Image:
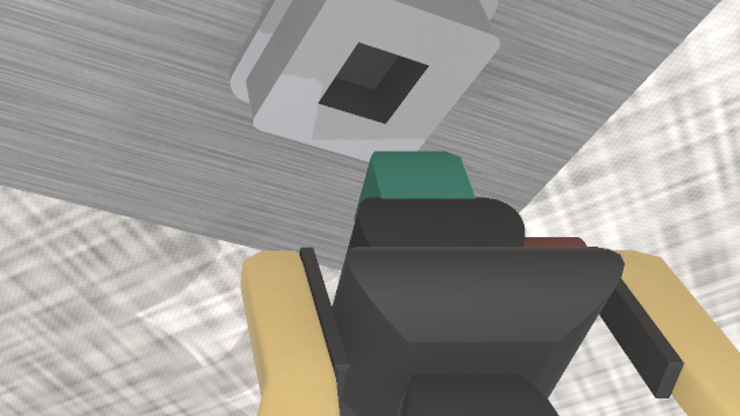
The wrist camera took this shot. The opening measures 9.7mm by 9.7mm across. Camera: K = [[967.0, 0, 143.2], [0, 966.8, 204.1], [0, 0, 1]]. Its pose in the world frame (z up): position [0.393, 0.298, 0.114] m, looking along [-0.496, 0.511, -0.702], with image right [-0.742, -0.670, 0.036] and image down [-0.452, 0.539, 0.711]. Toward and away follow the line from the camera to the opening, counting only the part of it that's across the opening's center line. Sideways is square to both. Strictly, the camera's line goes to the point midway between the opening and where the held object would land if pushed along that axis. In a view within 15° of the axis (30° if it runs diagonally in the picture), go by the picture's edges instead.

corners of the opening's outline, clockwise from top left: (358, 42), (429, 65), (385, 124), (317, 103)

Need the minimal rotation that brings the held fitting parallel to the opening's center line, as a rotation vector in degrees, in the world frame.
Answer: [1, 0, 0]

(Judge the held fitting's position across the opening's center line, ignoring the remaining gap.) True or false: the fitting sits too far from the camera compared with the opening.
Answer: False

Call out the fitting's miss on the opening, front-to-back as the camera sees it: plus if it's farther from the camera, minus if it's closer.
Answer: -1.4 mm
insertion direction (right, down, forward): [-0.04, -0.71, 0.70]

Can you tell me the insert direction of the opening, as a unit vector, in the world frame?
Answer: [0.00, 0.00, -1.00]
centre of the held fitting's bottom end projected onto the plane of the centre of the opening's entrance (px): (369, 76)
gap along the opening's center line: 17.3 mm

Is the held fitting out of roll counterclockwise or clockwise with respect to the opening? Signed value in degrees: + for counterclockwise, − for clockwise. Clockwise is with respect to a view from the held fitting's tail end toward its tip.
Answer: 20.3
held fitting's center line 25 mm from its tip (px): (461, 376)

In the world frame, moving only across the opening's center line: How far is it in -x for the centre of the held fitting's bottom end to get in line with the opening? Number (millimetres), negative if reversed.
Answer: 1.3
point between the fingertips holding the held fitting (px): (445, 262)
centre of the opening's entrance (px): (372, 84)

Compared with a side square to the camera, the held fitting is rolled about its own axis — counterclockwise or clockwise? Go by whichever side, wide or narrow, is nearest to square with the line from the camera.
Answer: clockwise
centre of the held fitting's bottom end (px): (402, 176)
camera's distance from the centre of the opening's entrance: 12.0 cm
